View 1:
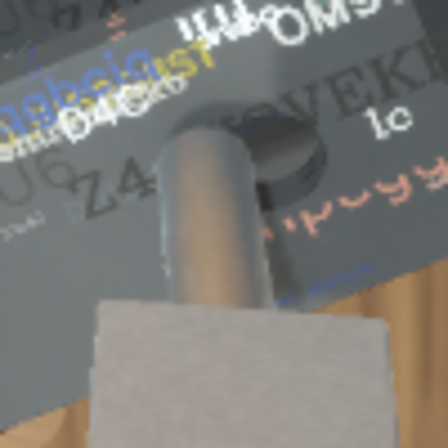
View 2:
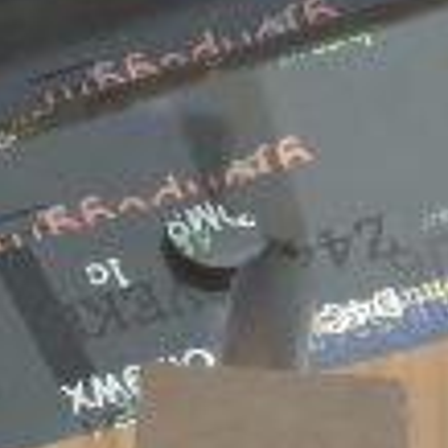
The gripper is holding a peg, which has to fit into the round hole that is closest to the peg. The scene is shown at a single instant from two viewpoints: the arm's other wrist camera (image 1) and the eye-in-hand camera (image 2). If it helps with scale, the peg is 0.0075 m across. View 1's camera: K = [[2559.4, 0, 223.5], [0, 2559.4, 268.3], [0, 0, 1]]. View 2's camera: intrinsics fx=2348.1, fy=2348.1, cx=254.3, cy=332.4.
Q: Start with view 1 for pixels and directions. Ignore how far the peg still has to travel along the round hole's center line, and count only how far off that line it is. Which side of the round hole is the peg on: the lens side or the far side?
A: the lens side

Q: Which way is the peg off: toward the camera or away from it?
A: Toward the camera, 3 mm.

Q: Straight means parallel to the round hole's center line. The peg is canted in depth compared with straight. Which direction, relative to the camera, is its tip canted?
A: Toward the camera

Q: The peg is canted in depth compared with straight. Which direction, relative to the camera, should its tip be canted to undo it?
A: Away from the camera

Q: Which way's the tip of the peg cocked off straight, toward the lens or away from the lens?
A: Toward

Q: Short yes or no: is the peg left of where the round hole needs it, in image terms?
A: Yes

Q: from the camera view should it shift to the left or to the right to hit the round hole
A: to the right

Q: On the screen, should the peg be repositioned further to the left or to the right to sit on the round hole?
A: It should be repositioned further to the right.
